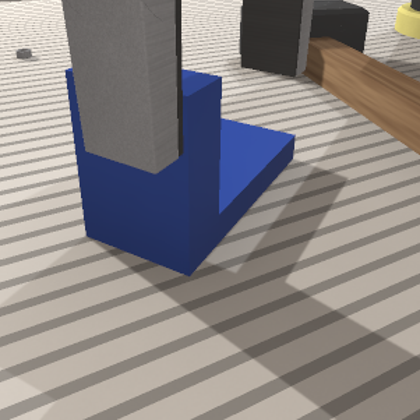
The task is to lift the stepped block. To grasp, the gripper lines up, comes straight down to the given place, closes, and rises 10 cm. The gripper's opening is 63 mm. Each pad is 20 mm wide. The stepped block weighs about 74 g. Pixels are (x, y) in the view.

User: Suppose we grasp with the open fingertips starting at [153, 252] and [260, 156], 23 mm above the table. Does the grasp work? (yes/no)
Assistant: yes
